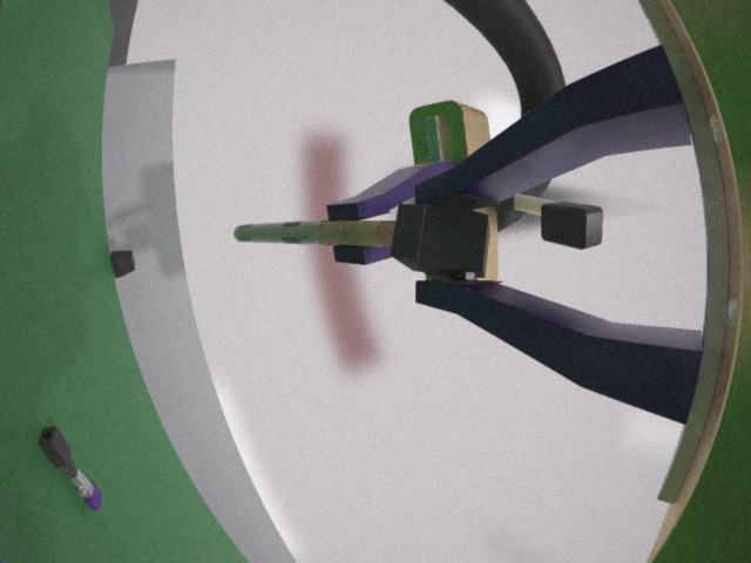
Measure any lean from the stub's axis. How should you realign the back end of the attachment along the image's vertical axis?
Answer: Tilt it up
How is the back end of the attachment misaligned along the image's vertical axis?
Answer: Tilted down
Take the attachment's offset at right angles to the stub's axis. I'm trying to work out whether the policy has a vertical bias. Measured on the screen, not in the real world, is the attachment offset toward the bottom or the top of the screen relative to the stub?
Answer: Bottom
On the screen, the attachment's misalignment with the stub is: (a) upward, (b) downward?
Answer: (b) downward
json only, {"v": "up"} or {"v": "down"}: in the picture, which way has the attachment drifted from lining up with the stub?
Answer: {"v": "down"}
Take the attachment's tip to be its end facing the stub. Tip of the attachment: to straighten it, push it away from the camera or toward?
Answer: Away
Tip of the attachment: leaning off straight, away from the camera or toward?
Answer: Toward
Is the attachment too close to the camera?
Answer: Yes.
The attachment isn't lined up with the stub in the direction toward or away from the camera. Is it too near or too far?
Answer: Too near
